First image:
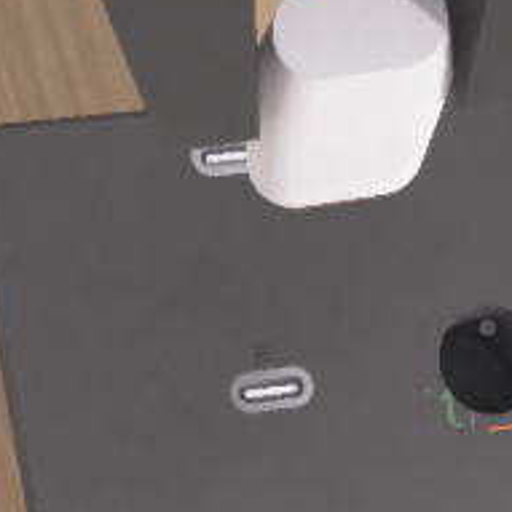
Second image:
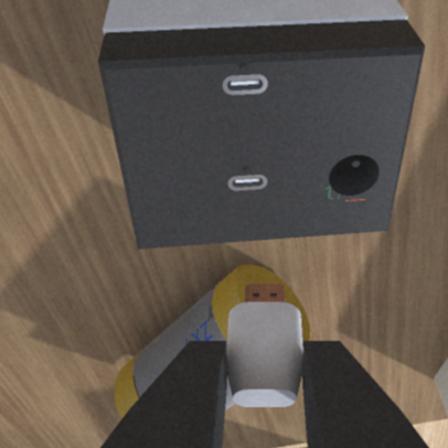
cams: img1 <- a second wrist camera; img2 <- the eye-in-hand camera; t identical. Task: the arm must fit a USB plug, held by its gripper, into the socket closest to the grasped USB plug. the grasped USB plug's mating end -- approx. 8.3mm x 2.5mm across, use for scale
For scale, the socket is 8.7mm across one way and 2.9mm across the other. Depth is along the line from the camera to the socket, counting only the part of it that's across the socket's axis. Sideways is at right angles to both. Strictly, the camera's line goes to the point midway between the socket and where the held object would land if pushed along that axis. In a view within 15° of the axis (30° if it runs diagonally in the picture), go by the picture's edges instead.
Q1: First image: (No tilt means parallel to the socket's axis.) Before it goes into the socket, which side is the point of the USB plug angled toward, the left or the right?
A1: It's angled toward the right.

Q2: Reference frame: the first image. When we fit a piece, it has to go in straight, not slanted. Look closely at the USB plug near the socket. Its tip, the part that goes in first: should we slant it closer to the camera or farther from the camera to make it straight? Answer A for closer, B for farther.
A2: A

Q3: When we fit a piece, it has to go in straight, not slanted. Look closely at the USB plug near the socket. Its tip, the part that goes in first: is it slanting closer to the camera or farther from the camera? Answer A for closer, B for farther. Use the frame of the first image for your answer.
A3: B

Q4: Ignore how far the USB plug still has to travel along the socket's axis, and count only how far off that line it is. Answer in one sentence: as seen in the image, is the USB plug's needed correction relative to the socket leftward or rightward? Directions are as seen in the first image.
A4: Its needed correction is rightward.

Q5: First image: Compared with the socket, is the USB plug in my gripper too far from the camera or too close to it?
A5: It's too far from the camera.
